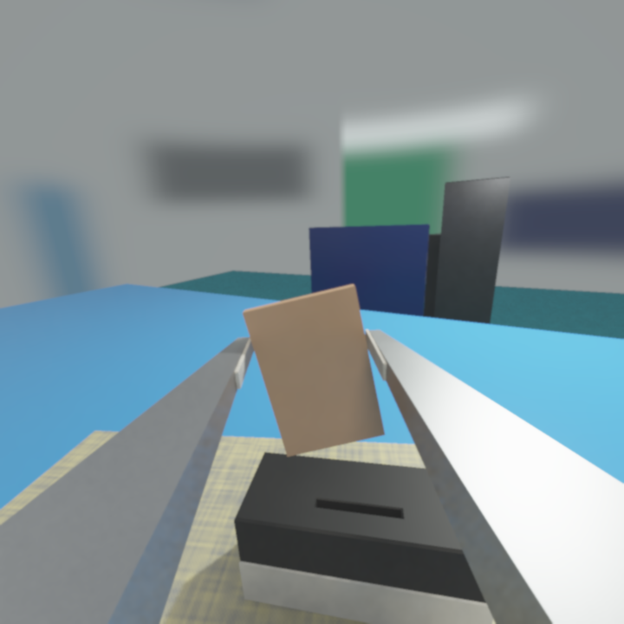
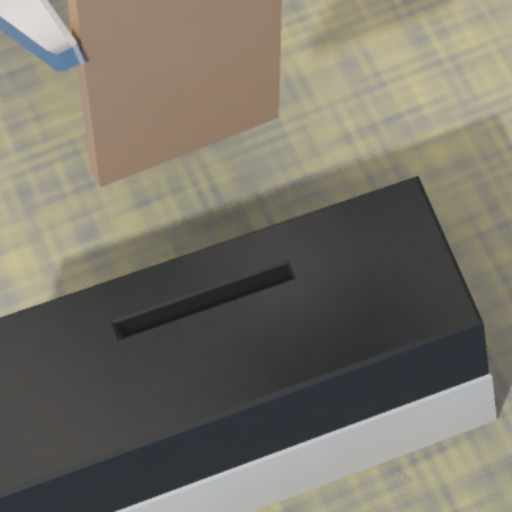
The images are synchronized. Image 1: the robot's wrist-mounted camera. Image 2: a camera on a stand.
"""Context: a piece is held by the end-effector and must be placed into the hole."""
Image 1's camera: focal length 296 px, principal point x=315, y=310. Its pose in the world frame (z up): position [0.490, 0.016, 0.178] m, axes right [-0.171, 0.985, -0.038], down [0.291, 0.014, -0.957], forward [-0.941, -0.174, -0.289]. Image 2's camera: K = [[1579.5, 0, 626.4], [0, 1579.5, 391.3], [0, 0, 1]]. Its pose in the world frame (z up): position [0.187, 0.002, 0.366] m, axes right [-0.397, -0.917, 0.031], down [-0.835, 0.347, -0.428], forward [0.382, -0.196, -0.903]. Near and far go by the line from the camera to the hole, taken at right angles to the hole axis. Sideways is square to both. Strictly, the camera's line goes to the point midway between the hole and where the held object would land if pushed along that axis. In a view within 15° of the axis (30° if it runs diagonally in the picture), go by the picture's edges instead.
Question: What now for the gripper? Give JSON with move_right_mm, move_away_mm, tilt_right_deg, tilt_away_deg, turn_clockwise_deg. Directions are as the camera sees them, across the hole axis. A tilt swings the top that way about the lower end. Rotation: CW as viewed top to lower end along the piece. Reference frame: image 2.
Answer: {"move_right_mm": -9.1, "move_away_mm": -9.0, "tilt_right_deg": -11, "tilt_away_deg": 0, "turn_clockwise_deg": 12}
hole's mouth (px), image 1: x=357, y=507
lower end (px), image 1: x=335, y=443
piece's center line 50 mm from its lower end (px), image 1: x=306, y=330
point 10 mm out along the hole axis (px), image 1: x=358, y=491
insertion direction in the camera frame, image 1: [0.04, 0.96, 0.29]
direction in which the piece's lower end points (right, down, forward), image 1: [0.23, 0.94, 0.26]
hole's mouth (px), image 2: x=204, y=299
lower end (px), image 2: x=187, y=145
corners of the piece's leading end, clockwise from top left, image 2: x=91, y=174, x=269, y=105, x=278, y=118, x=100, y=188
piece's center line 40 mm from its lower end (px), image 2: x=180, y=10
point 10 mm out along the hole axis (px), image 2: x=194, y=278
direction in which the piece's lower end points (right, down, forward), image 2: [-0.20, 0.50, 0.84]
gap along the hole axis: 44 mm
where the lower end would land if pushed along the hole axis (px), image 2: x=229, y=254
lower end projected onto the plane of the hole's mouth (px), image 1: x=337, y=524
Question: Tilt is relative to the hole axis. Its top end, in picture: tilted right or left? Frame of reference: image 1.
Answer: left
